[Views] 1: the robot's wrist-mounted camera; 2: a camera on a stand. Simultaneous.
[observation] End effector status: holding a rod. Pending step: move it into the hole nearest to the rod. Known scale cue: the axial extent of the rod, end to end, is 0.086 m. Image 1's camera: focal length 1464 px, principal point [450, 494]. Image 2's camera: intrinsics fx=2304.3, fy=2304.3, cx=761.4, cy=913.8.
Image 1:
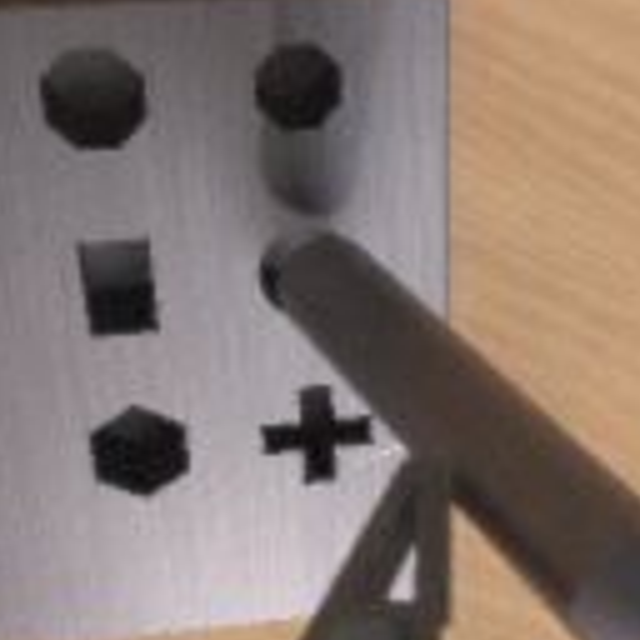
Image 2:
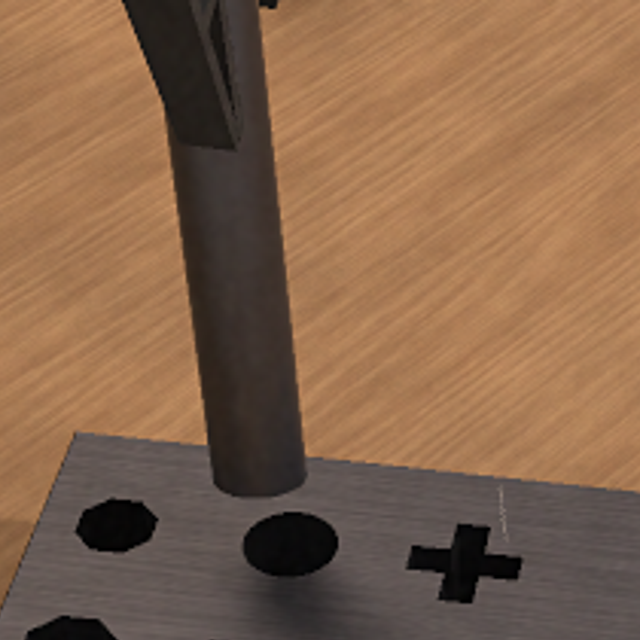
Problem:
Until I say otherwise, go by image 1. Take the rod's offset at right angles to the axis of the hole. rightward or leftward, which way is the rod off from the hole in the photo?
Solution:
rightward

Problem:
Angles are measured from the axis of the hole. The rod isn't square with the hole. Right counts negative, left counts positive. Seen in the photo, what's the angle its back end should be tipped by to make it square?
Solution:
13°

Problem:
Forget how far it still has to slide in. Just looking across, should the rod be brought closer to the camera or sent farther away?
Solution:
farther away

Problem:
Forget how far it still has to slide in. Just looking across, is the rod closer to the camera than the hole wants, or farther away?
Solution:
closer

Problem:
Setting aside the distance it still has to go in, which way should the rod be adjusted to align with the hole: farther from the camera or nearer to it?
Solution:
Farther
